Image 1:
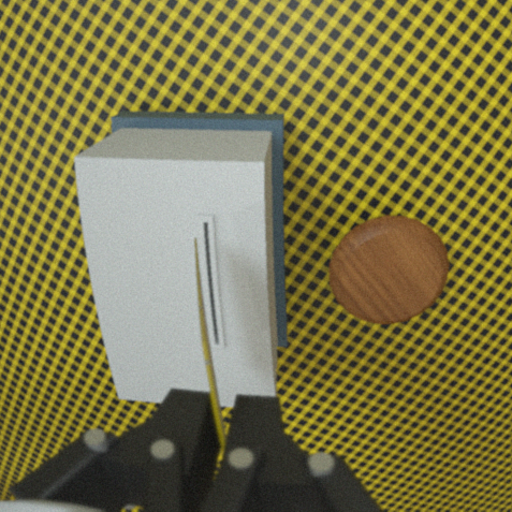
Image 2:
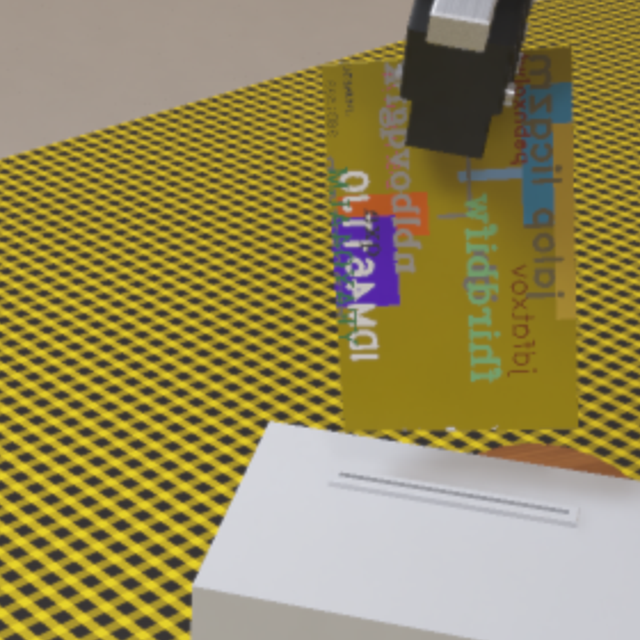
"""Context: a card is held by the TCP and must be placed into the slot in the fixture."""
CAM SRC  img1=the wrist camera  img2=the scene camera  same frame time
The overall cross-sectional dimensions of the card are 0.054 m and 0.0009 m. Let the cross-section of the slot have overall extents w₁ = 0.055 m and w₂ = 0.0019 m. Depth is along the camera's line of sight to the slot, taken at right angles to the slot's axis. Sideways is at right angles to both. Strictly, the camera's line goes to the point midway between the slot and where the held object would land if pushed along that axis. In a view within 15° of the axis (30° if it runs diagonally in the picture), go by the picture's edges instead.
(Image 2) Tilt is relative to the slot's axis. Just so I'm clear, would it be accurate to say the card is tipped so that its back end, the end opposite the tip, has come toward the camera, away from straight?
No
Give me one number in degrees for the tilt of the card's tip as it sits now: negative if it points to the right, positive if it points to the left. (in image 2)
-9°
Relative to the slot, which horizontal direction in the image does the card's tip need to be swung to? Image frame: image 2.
Left
